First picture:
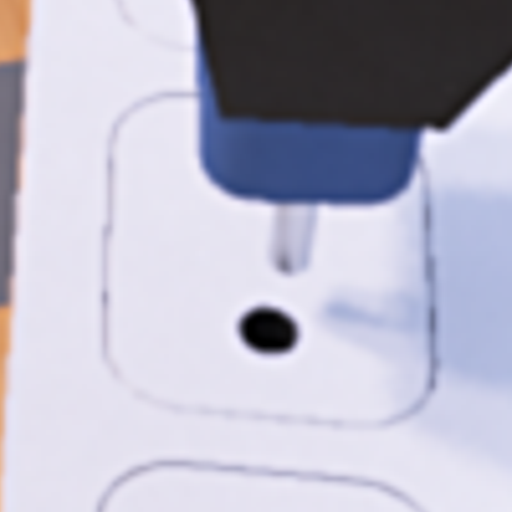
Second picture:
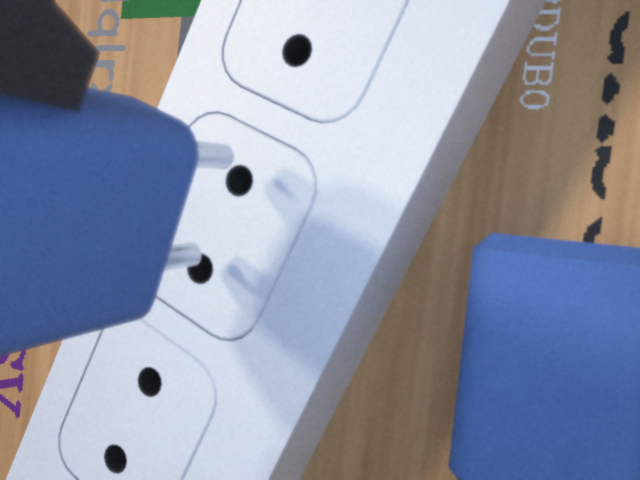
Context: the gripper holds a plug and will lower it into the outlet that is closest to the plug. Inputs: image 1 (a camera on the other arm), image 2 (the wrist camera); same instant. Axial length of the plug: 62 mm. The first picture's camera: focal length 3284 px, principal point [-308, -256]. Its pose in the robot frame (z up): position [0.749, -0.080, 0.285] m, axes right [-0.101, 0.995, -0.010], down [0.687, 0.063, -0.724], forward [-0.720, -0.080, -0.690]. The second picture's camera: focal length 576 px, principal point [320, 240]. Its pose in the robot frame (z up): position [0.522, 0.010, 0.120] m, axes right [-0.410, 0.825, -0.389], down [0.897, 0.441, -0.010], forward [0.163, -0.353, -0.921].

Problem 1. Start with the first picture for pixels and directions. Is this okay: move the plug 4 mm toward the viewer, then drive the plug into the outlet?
No. Swing the plug's back end 7° away from the viewer, pivoting on its tip. Turn it 2° clockwise, as seen from its back end. Then make that move, and guide it straight in.
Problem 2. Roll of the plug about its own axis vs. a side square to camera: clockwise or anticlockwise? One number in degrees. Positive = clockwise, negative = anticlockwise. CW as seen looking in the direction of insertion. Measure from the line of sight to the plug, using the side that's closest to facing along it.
-9
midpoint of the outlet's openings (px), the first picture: [268, 252]
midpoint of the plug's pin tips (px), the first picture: [285, 174]
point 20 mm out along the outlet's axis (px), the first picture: [291, 121]
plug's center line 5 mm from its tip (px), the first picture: [289, 146]
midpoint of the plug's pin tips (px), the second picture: [209, 206]
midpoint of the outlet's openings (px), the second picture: [219, 225]
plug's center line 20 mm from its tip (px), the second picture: [124, 209]
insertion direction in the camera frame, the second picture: [0.39, 0.01, 0.92]
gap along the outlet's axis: 7 mm
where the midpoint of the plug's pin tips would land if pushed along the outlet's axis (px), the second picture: [230, 208]
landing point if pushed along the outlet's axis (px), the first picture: [276, 221]
